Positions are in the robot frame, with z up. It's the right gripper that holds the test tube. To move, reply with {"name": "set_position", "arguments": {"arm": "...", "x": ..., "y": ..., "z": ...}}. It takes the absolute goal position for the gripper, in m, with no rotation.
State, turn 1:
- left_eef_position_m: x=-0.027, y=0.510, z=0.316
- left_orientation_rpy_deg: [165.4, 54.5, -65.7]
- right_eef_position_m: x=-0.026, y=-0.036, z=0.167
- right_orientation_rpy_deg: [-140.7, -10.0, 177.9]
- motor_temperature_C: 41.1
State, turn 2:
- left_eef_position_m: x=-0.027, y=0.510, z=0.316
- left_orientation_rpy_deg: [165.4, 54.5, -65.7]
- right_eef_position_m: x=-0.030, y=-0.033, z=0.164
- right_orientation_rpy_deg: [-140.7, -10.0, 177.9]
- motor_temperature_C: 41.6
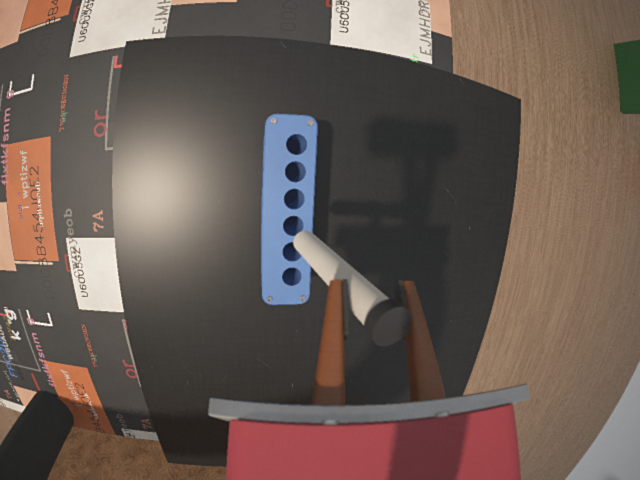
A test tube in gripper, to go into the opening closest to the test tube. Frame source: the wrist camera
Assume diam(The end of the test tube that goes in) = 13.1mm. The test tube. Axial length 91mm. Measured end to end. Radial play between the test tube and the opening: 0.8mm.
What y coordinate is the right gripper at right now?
-0.033
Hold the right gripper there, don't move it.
{"name": "set_position", "arguments": {"arm": "right", "x": -0.030, "y": -0.033, "z": 0.164}}
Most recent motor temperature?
41.6 C
